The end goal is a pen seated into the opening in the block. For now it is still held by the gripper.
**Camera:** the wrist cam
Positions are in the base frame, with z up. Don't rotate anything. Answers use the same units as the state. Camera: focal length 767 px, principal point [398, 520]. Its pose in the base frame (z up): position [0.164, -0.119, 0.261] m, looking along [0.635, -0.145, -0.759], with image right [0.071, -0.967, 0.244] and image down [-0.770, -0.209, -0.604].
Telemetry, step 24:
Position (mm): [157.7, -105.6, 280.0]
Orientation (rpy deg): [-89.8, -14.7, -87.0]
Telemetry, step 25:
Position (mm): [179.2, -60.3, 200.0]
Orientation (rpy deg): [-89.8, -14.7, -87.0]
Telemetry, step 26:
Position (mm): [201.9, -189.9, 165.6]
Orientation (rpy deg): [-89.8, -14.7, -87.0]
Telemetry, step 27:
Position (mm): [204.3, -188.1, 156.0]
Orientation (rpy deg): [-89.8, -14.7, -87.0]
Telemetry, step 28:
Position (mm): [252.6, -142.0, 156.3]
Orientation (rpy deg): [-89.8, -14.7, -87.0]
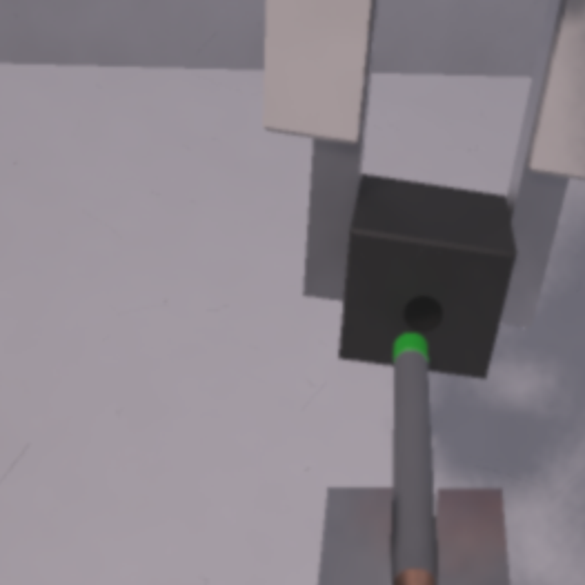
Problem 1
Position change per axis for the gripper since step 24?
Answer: [94.9, -36.4, -123.7]

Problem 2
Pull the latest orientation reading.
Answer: [-89.8, -14.7, -87.0]
